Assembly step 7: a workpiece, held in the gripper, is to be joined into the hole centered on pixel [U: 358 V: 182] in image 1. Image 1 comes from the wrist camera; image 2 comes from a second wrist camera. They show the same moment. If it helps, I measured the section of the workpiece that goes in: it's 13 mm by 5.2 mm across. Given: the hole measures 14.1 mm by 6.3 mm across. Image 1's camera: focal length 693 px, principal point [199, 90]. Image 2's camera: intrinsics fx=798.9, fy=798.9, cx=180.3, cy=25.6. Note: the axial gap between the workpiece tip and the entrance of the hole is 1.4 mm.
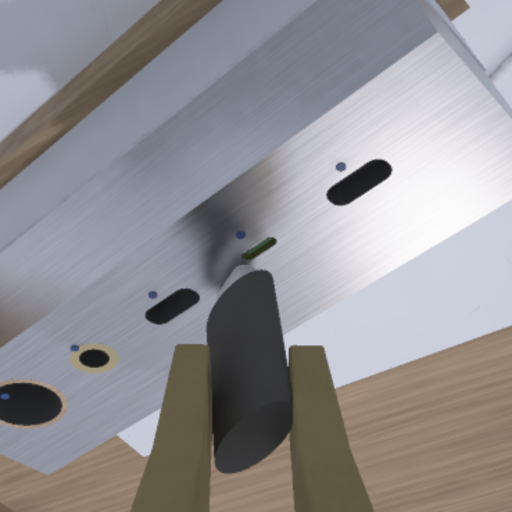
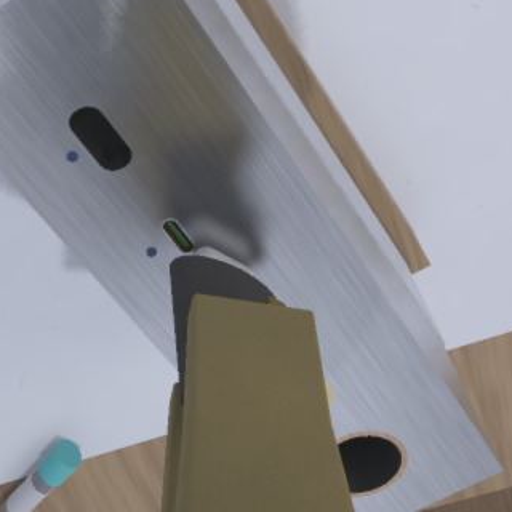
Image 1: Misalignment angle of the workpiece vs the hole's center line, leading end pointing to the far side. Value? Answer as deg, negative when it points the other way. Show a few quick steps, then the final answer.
Leading end at [236, 284]
30 mm back along its center line: [251, 418]
If it were straight, that would be at [251, 418]
The difference has a component of 0.1 px to the near side
At about 3.24 px/mm, that's 0.1 / 3.24 = 0.0 mm
Its back end leans asin(0.0 / 30) = 0° that way
So: 0

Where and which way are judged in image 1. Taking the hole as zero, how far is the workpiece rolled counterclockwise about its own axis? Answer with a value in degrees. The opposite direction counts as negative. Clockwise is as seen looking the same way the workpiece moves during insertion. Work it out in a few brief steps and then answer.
Across its leading end, its midline runs from [226, 281] to [247, 287]
Matched to the hole, that would run from [228, 278] to [244, 289]
So it's rolled about 23° counterclockwise
So: +23

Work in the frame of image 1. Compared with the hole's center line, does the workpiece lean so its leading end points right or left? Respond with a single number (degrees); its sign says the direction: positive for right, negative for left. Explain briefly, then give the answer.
Leading end at [236, 284]
30 mm back along its center line: [251, 418]
If it were straight, that would be at [251, 418]
The difference has a component of 0.2 px left
At about 5.64 px/mm, that's 0.2 / 5.64 = 0.0 mm
Its back end leans asin(0.0 / 30) = 0° that way
So: 0

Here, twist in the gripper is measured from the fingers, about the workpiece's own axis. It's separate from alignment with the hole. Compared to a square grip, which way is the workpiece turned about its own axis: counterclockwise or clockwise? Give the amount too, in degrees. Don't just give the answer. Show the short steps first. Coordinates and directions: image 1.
Across its leading end, its midline runs from [226, 281] to [247, 287]
Square in the fingers, that would run from [225, 285] to [248, 283]
So it's rolled about 27° clockwise
So: Clockwise, 27°

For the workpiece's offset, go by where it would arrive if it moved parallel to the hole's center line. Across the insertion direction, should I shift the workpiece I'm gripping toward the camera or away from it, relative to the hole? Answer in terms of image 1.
I should shift it toward the camera.

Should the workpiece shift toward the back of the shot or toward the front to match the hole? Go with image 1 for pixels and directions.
Toward the front
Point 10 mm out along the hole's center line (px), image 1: [371, 219]
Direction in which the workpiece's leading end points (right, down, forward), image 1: [-0.04, -0.56, 0.83]
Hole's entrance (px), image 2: [100, 139]
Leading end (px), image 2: [221, 266]
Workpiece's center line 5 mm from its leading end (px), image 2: [224, 285]
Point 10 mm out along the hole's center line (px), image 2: [99, 172]
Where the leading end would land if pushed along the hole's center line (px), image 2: [220, 261]
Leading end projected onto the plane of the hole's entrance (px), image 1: [236, 279]
